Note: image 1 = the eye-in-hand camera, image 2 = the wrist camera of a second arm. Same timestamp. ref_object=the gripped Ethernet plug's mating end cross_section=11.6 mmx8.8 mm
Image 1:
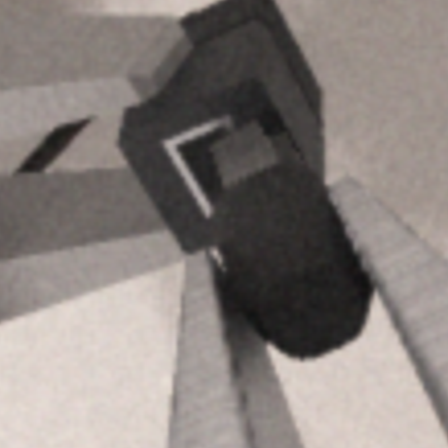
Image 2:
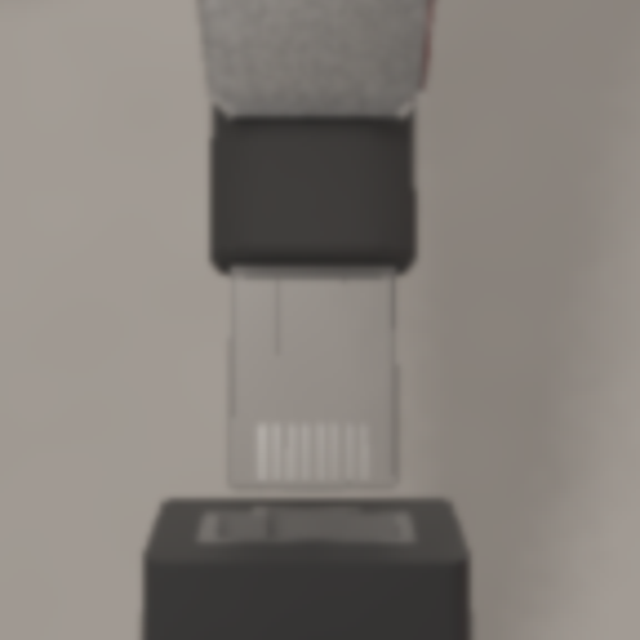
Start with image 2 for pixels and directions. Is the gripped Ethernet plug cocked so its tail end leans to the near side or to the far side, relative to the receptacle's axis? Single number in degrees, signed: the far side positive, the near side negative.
13
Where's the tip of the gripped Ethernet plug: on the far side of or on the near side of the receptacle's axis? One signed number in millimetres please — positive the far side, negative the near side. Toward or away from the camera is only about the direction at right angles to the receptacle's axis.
4.4
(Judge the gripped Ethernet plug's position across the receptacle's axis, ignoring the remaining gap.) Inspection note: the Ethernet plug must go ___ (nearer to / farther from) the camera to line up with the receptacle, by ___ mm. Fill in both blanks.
Nearer to, 4.4 mm
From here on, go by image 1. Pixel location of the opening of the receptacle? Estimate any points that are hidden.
(220, 171)
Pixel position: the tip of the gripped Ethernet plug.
(253, 167)
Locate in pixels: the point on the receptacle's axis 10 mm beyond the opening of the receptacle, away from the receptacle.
(216, 214)
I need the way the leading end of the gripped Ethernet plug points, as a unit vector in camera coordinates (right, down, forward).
[0.03, -0.53, 0.84]
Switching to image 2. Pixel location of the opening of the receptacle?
(306, 527)
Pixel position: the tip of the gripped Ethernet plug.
(313, 489)
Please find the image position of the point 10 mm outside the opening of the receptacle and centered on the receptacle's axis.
(306, 372)
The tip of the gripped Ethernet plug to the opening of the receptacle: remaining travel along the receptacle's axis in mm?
1.6 mm
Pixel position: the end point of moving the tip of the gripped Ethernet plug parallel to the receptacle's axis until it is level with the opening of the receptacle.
(313, 513)
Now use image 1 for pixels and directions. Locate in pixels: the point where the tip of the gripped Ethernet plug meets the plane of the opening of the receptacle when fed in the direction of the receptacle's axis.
(253, 161)
